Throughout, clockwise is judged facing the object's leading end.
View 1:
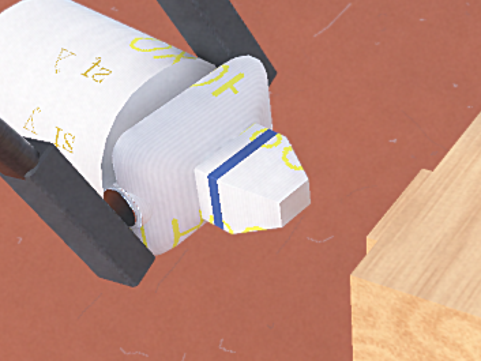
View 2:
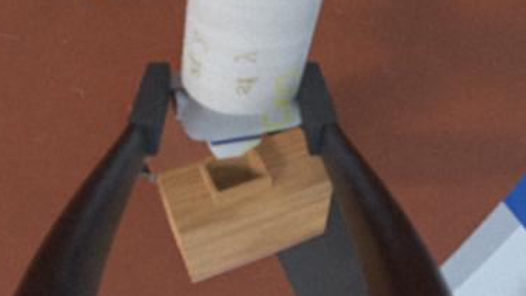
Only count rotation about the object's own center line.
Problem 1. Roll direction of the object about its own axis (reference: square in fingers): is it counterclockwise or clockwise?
clockwise

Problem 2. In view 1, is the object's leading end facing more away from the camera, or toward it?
toward
